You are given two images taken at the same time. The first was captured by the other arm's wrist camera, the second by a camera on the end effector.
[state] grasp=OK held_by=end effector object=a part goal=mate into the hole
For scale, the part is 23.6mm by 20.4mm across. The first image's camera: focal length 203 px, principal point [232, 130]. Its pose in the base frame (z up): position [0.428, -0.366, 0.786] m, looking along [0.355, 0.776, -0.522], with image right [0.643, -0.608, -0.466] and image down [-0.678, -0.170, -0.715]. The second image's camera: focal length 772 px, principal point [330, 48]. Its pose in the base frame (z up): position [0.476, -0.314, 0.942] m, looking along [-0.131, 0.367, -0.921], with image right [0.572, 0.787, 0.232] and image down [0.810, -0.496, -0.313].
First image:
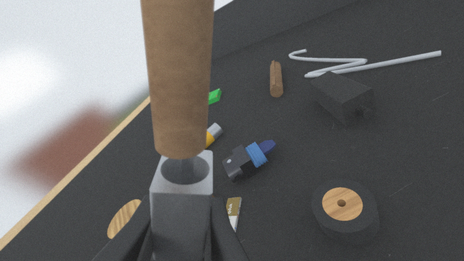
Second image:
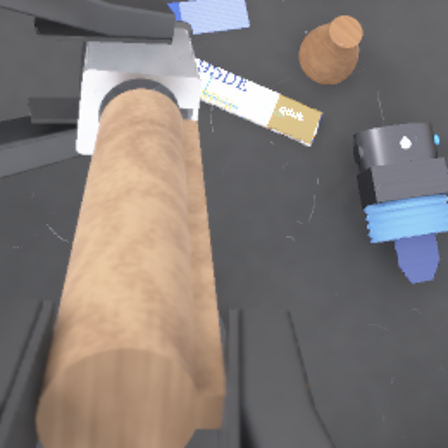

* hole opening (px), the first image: [185, 167]
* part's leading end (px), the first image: [181, 143]
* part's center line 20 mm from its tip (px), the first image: [180, 97]
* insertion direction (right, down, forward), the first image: [-0.15, 0.87, 0.46]
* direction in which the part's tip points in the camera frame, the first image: [-0.11, 0.85, 0.52]
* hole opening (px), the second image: [139, 115]
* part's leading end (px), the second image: [141, 127]
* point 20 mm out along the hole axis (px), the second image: [141, 149]
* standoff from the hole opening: 12.6 mm
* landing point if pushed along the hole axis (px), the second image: [140, 107]
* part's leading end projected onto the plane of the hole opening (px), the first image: [180, 167]

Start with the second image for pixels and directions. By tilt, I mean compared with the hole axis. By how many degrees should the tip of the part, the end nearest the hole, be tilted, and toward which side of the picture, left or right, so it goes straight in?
3° to the left

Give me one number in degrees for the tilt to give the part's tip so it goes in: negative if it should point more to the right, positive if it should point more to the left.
+3°

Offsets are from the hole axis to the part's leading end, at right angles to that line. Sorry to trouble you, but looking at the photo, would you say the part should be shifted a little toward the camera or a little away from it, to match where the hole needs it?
away

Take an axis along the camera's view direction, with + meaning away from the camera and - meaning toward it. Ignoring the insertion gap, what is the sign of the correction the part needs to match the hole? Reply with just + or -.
+

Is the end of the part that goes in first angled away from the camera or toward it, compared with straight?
away

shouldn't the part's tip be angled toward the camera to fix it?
yes
